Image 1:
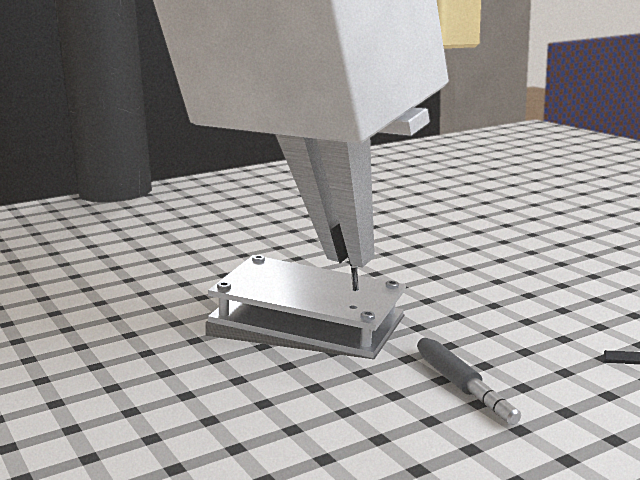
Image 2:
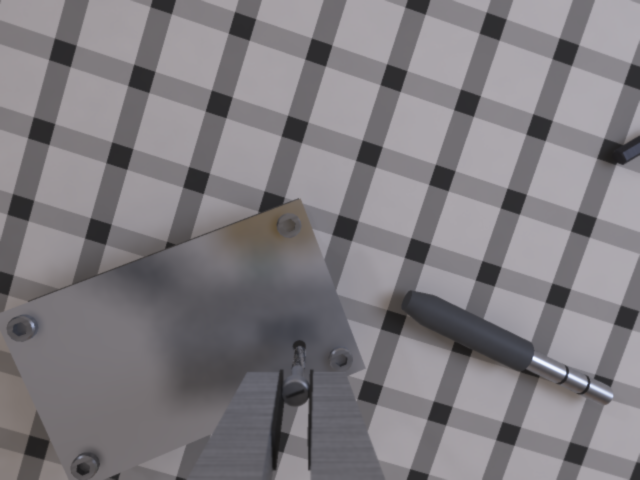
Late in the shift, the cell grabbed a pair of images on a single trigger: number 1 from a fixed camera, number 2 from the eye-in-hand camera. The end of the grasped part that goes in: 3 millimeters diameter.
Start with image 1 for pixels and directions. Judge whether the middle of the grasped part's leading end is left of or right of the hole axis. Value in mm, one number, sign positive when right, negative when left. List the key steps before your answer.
Tip at (355, 290), hole at (353, 307)
Gap along the axis ≈ 8.1 mm
Pushed straight in, it lands at (354, 306)
Its miss has a component of 1.2 px right
Scale that way ≈ 2.21 px/mm
Offset = 1.2 / 2.21 = 0.5 mm
So: 0.5
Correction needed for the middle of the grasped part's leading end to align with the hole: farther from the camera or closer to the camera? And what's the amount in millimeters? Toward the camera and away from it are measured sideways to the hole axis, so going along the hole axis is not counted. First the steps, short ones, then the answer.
Image 1: tip at (355, 290), hole at (353, 307)
Image 2: tip at (300, 351), hole at (299, 346)
Let g be the gap along the axis, d the offset away from image 1's camera, and s the offset to the right in image 1
s ≈ 0.5 mm
In image 1 it looks 7.8 mm out along the axis: 0.91 g + 0.42 d = 7.8
In image 2 it looks 1.2 mm out along the axis: 0.3 g - 0.85 d - 0.43 s = 1.2
Solving: g = 8.0 mm, d = 1.2 mm
So: closer, 1.2 mm
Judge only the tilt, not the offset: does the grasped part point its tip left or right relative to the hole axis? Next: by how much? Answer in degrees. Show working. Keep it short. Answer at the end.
Tip at (355, 290)
10 mm back along its center line: (354, 269)
If it were straight, that would be at (357, 269)
The difference has a component of 2.9 px left
At about 2.24 px/mm, that's 2.9 / 2.24 = 1.3 mm
Its tail end leans asin(1.3 / 10) = 7° that way, so its tip points right
So: right, 7°
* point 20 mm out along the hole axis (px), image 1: (356, 266)
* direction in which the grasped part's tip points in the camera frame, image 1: [0.08, 0.94, 0.33]
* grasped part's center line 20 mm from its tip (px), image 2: (295, 390)
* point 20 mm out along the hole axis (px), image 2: (304, 374)
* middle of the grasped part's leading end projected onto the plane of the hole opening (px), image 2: (298, 342)
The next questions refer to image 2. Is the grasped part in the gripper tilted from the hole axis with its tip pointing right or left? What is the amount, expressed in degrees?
right, 7°
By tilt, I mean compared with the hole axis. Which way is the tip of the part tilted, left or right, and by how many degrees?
Right, 7 degrees
